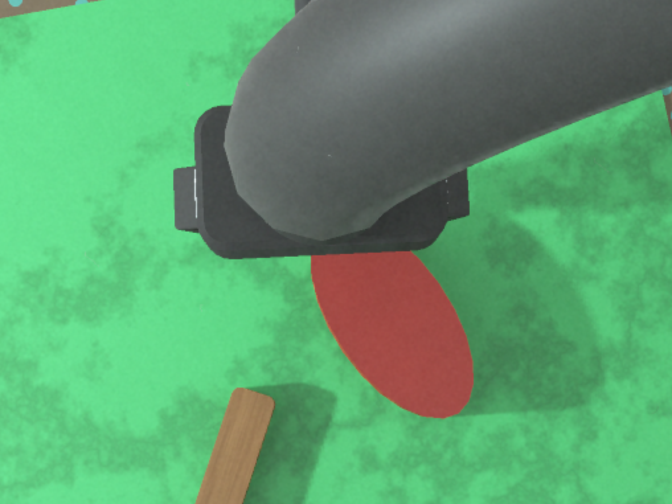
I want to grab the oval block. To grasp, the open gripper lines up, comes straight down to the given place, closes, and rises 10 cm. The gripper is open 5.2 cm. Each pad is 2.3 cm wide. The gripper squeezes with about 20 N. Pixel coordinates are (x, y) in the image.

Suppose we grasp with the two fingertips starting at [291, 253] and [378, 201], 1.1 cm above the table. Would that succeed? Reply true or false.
false
